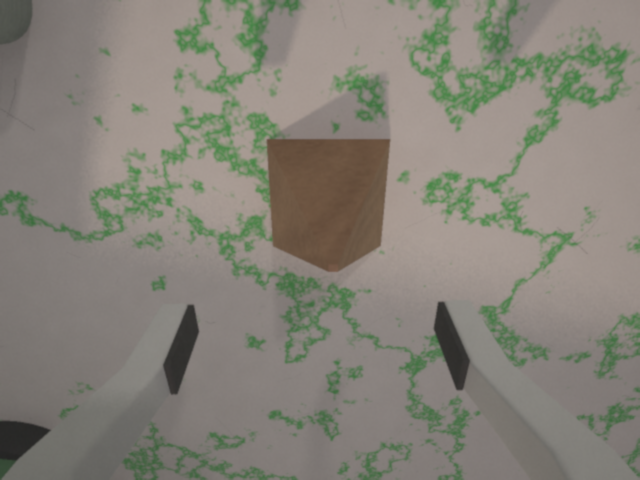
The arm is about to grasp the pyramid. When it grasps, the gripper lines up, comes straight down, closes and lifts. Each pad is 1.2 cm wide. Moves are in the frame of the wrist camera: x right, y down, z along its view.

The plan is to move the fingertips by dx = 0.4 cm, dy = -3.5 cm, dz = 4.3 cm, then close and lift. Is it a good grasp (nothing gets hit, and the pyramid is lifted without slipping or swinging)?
Yes

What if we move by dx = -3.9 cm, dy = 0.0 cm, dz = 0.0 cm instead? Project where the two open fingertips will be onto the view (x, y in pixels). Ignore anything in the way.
(78, 317) and (317, 314)

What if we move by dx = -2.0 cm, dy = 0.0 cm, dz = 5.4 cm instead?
(188, 295) and (358, 293)

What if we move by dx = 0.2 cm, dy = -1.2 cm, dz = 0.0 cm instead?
(202, 280) and (440, 277)

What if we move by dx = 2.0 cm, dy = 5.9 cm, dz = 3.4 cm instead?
(269, 446) and (460, 442)
